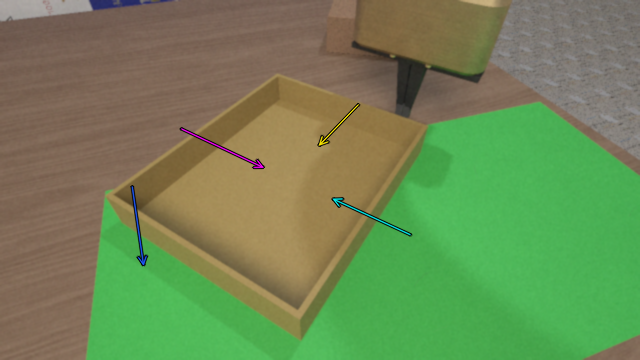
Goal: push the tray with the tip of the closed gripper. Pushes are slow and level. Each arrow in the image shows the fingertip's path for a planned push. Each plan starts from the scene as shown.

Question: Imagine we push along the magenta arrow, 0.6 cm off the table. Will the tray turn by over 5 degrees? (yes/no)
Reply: no

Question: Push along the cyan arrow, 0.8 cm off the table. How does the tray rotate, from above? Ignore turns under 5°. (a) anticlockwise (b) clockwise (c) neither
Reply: c

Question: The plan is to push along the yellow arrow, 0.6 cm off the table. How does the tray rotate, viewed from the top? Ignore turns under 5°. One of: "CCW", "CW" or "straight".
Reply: straight
